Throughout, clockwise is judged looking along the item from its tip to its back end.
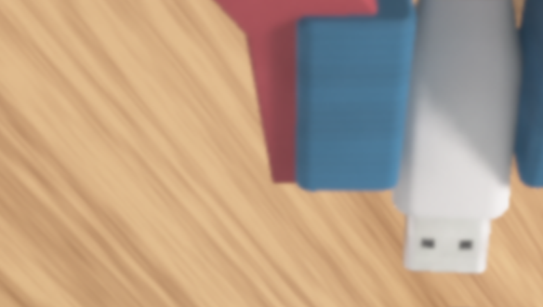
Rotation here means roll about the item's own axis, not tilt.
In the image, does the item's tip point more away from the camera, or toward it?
Away
